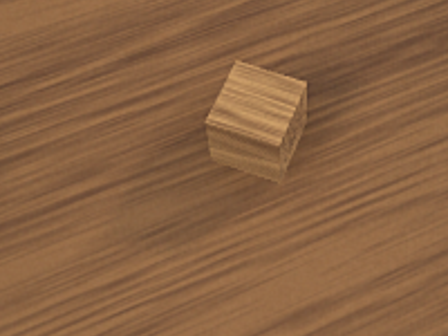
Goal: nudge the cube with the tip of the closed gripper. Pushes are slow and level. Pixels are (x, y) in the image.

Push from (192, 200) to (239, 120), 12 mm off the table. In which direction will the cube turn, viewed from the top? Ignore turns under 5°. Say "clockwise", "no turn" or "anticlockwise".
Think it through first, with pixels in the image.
In the image, it goes mostly up.
The center of mass is at (258, 121).
The push's line passes left of the center of mass.
Pushing up, left of the center of mass, turns it clockwise.
Answer: clockwise
